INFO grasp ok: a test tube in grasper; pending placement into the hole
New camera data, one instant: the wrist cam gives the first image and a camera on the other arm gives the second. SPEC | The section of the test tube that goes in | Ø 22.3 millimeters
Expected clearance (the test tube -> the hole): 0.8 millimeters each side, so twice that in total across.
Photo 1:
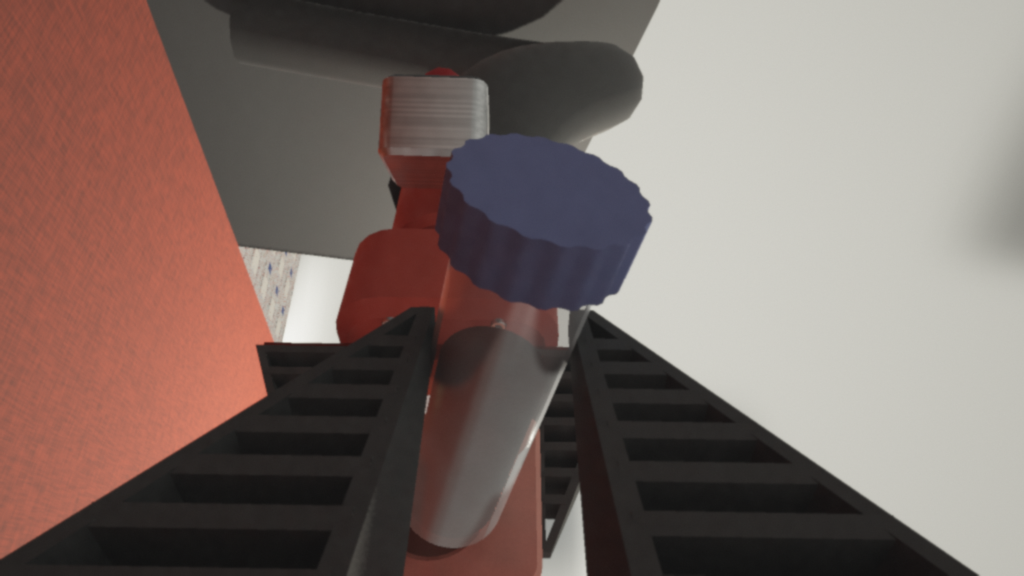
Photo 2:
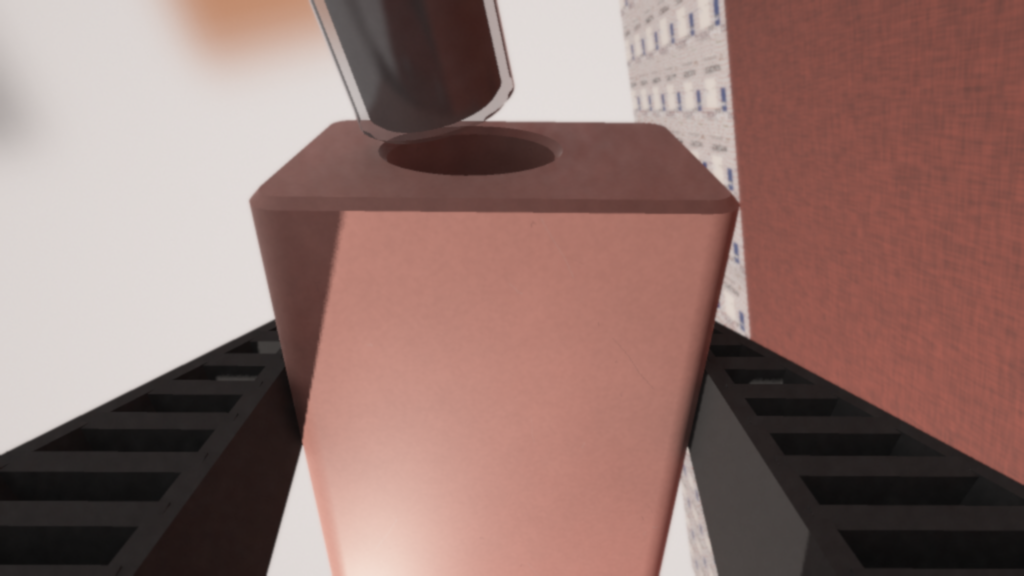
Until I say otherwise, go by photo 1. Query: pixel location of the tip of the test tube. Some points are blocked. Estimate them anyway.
[450, 499]

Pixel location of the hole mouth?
[432, 499]

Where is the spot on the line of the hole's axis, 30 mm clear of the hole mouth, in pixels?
[417, 443]

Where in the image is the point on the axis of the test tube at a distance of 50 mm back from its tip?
[501, 340]

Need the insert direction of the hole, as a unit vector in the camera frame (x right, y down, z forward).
[-0.01, 0.62, 0.78]

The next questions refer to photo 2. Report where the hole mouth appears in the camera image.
[471, 147]

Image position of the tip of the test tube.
[438, 109]

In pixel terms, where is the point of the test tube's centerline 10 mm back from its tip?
[416, 35]

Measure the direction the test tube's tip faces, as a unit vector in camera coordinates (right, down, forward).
[0.21, 0.74, 0.64]

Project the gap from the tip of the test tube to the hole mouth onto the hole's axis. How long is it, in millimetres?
5 mm

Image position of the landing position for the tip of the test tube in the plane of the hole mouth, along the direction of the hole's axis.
[440, 144]

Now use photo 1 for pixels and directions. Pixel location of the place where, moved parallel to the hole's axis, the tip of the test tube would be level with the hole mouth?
[452, 507]

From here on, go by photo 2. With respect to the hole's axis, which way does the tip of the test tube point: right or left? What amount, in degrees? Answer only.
Right, 14°

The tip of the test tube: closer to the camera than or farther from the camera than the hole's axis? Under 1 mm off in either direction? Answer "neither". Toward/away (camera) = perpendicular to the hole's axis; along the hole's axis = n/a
Farther

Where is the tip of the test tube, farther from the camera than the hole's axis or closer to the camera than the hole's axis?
Farther

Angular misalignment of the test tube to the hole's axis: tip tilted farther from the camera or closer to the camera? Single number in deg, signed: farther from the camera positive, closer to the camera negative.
10

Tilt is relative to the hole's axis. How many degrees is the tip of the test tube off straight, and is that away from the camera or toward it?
10°, away from the camera
